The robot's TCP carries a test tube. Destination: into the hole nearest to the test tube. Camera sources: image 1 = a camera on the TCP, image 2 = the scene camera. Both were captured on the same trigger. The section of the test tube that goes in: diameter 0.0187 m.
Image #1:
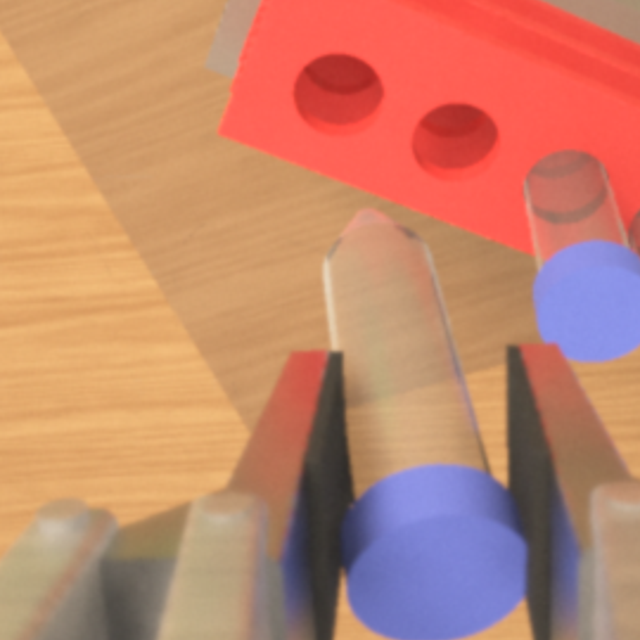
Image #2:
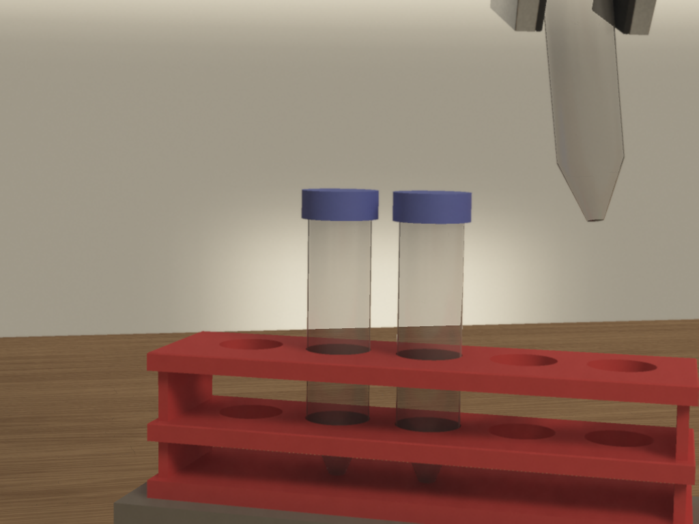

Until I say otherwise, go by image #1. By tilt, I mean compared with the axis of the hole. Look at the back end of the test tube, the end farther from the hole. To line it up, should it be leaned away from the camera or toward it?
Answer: Away
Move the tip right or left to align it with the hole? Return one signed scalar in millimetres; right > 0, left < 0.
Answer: -7.4
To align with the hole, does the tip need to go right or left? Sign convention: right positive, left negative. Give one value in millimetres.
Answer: -7.4
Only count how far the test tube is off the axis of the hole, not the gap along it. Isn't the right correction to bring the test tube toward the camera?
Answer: Yes
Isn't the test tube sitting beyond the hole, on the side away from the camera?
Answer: Yes
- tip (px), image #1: (368, 219)
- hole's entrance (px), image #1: (339, 95)
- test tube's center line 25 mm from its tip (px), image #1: (383, 297)
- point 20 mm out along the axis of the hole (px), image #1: (334, 141)
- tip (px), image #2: (595, 220)
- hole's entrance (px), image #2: (621, 365)
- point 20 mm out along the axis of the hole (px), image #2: (624, 294)
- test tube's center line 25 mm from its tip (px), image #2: (588, 130)
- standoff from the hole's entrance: 40.0 mm
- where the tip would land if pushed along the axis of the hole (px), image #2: (590, 362)
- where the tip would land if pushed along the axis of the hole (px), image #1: (372, 119)
